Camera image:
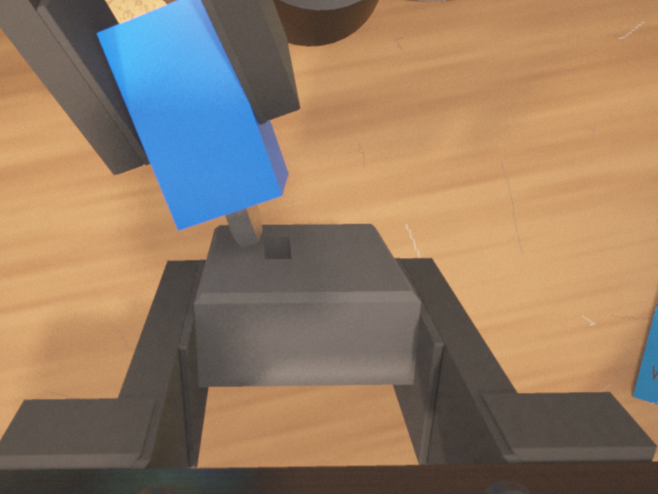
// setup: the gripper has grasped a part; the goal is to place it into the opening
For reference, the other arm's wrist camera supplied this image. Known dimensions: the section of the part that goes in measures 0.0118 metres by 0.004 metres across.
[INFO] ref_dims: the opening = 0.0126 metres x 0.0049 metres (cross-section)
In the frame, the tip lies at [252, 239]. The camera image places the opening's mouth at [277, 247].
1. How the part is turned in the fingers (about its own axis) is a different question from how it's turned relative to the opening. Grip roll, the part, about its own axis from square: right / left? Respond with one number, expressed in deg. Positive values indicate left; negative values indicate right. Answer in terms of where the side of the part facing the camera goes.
-2
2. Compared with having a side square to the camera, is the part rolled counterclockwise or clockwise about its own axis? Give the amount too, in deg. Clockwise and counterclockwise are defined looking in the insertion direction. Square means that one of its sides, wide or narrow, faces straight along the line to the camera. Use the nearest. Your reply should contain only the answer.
12 degrees clockwise
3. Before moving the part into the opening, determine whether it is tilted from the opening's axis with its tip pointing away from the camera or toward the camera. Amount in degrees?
5 degrees toward
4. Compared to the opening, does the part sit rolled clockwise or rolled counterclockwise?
clockwise
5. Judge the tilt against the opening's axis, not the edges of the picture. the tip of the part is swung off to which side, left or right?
right
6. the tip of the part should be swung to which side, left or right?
left
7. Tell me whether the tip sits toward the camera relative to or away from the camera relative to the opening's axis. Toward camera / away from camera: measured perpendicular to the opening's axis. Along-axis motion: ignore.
away
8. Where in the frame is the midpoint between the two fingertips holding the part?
[205, 106]
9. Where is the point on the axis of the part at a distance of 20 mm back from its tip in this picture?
[214, 137]
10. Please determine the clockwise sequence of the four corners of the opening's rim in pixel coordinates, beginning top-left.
[264, 236], [288, 236], [291, 258], [264, 259]
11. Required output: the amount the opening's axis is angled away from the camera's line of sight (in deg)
71
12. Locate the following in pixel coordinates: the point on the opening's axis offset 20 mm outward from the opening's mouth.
[277, 140]
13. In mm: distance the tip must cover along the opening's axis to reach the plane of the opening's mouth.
1.3 mm
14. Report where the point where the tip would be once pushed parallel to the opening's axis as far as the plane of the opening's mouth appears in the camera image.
[252, 245]
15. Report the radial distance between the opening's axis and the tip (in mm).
4.7
